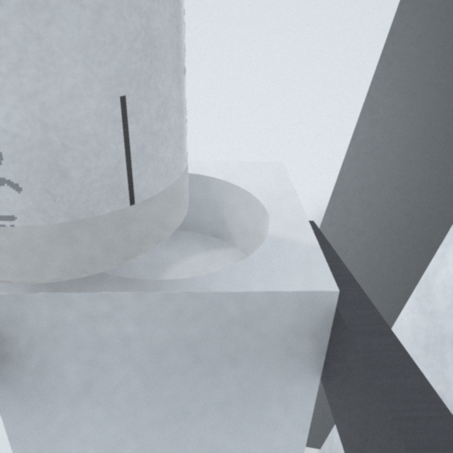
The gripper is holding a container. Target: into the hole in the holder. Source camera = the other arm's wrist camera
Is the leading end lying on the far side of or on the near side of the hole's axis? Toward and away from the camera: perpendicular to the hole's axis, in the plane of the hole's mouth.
near side
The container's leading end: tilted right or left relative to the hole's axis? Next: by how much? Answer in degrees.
right, 1°
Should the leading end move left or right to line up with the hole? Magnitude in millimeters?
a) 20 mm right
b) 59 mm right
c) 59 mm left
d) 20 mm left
a
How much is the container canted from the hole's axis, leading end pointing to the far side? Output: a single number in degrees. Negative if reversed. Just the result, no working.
-1
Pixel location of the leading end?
[64, 214]
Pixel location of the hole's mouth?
[164, 215]
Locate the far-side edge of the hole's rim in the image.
[153, 172]
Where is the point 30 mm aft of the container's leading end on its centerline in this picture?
[35, 47]
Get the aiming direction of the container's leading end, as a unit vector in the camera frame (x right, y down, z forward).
[-0.02, 0.86, 0.50]
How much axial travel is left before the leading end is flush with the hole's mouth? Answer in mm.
9 mm
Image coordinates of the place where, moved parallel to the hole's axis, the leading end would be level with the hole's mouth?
[70, 251]
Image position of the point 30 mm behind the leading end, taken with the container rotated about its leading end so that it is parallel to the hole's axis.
[38, 48]
